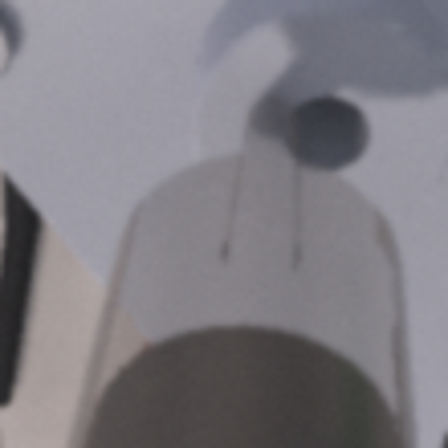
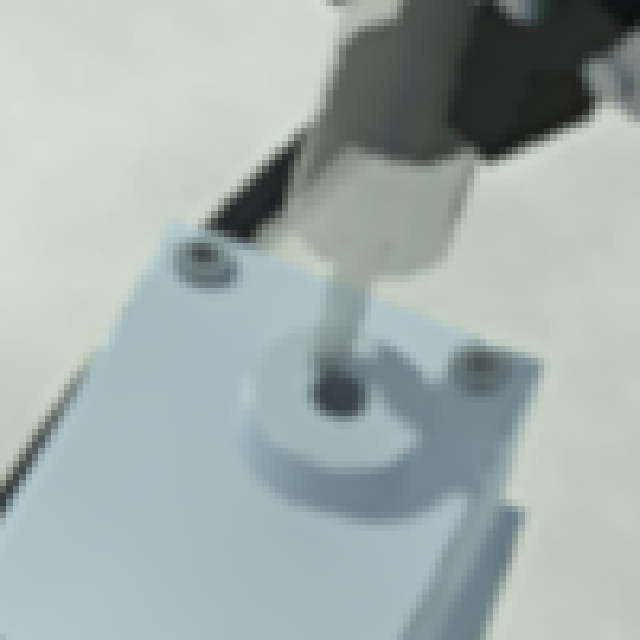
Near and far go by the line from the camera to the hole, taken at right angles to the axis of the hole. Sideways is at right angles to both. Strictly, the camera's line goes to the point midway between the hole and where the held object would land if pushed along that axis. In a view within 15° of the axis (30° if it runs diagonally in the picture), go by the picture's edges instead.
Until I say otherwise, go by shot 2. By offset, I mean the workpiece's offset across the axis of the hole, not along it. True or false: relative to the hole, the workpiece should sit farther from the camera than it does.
False

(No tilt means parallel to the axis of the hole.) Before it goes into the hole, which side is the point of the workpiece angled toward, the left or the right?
It's angled toward the left.

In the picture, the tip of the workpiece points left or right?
left

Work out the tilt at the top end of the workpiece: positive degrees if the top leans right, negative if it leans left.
+2°

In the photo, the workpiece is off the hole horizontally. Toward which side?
The left side

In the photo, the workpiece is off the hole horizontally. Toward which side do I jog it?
The right side

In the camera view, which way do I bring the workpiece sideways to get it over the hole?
To the right

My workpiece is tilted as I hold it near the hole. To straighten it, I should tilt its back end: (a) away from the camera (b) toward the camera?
b

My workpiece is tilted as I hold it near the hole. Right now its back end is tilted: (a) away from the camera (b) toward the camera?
a

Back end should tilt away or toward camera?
toward
